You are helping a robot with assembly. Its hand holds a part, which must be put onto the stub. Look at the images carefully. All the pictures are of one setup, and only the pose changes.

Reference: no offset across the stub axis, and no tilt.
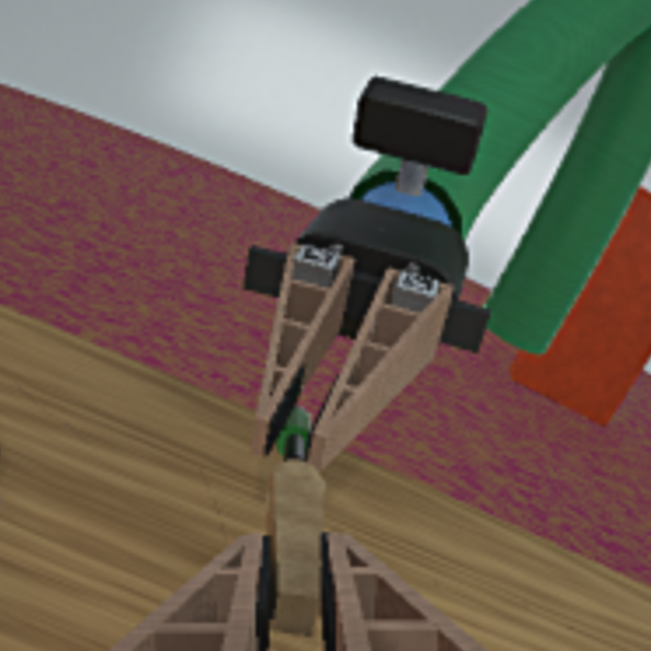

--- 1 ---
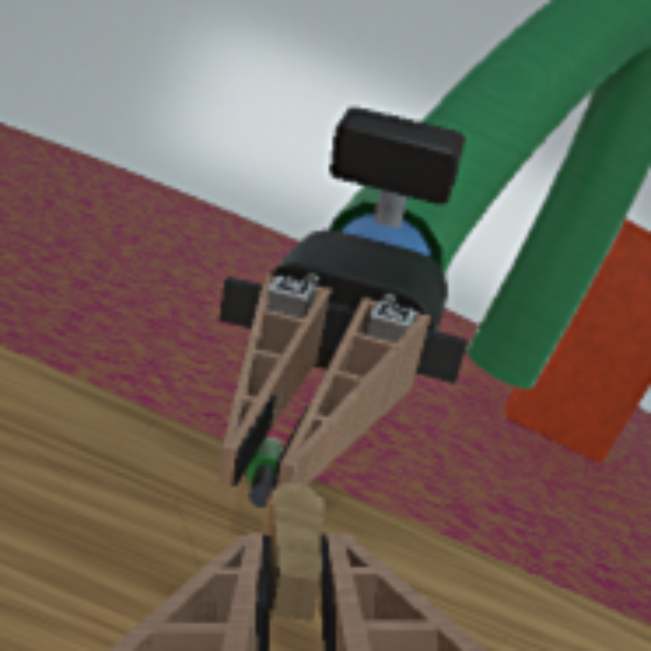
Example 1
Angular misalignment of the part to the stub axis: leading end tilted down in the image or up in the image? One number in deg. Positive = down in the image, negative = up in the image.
3
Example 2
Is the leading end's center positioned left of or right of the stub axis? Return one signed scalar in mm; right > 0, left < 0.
9.6
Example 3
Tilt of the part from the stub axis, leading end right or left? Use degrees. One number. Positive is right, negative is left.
0
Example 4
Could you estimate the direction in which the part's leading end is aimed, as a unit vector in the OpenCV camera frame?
[-0.05, -0.21, 0.98]

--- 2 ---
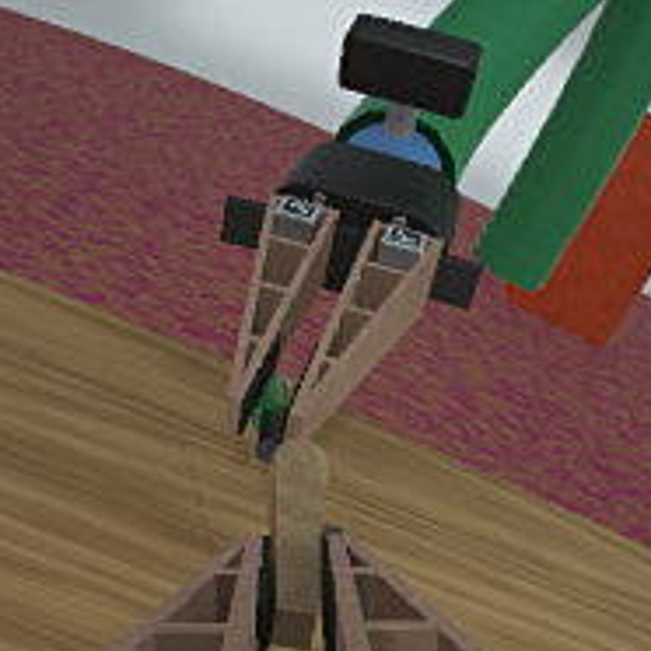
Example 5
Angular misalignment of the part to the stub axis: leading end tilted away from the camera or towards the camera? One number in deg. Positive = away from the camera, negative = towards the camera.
0
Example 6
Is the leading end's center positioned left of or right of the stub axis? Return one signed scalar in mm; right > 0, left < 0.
8.6
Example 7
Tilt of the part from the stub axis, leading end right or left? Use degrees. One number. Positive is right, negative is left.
1
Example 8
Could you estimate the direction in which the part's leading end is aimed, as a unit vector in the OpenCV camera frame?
[-0.02, -0.41, 0.91]

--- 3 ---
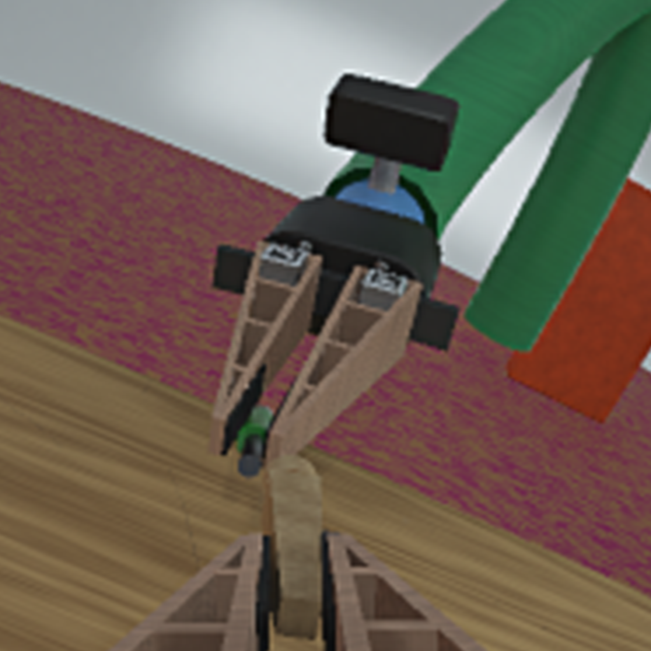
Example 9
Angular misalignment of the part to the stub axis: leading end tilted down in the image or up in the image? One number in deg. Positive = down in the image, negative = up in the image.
-1
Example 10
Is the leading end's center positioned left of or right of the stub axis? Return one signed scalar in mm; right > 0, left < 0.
12.3
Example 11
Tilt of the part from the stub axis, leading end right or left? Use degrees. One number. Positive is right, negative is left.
-1
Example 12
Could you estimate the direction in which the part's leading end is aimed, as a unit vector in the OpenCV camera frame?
[-0.06, -0.33, 0.94]

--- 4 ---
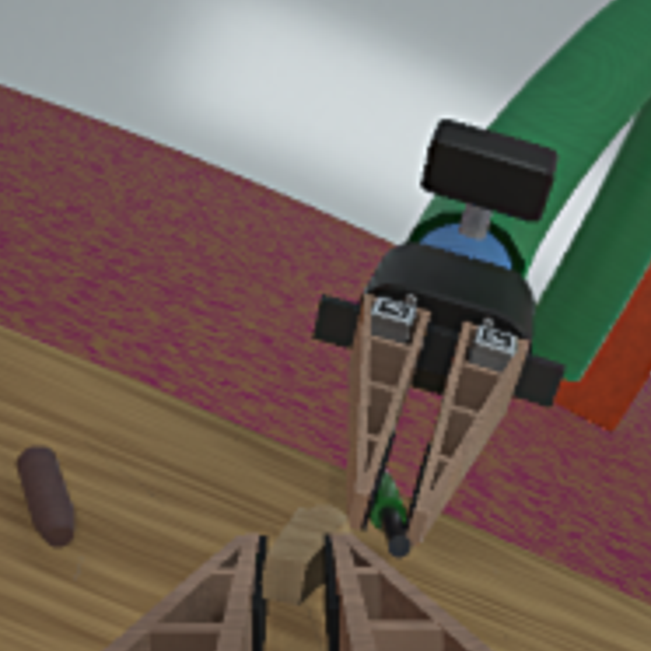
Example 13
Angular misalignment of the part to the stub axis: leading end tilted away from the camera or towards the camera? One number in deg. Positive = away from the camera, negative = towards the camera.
13
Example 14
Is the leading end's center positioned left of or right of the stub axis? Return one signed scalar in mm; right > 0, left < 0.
-20.3
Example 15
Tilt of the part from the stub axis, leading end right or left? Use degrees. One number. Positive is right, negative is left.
3
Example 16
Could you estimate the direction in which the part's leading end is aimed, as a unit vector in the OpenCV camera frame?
[0.07, -0.10, 0.99]

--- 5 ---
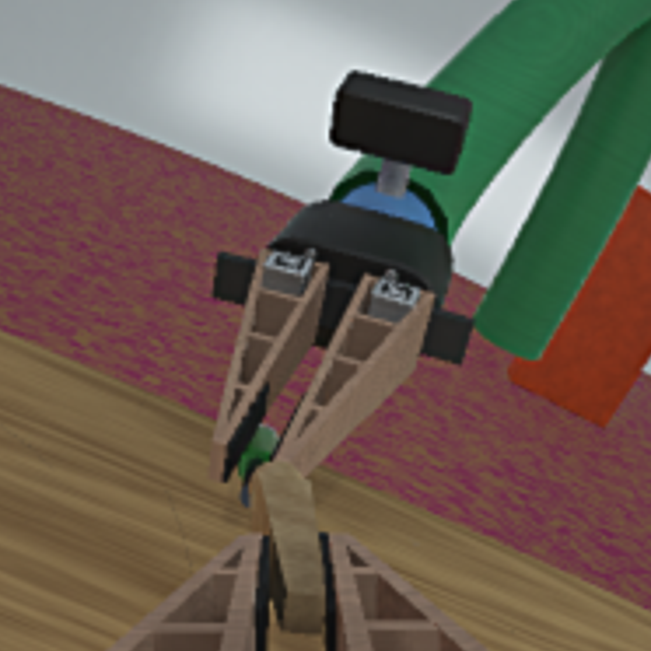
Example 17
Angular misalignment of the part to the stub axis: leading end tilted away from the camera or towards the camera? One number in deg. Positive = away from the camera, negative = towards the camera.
1
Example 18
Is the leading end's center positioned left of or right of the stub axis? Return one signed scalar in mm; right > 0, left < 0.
6.4
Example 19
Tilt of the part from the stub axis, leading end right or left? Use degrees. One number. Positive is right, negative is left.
-4
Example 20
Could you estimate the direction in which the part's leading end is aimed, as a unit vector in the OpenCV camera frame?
[-0.11, -0.31, 0.95]
